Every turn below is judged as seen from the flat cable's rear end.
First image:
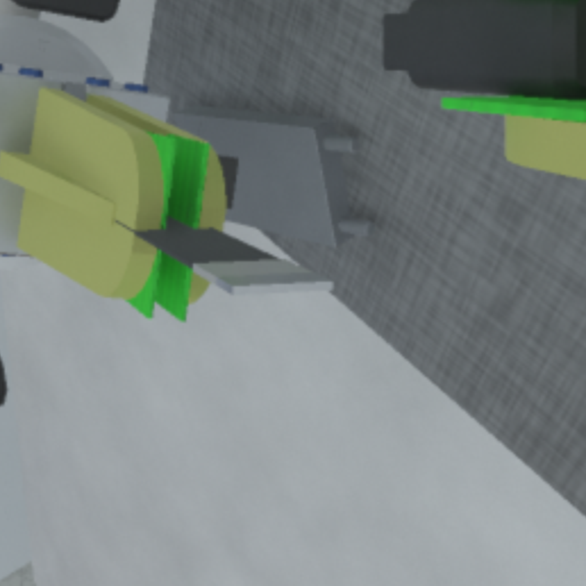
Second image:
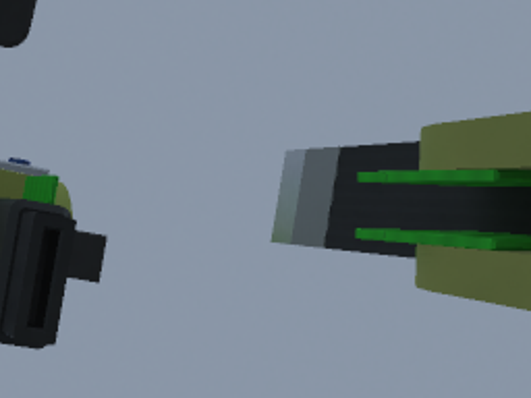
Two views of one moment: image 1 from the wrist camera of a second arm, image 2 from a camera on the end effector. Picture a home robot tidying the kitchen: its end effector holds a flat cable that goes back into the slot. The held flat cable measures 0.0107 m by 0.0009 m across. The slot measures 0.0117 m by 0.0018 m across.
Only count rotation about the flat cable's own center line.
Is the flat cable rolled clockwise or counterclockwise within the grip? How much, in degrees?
clockwise, 8 degrees
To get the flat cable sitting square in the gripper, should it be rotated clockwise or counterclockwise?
counterclockwise
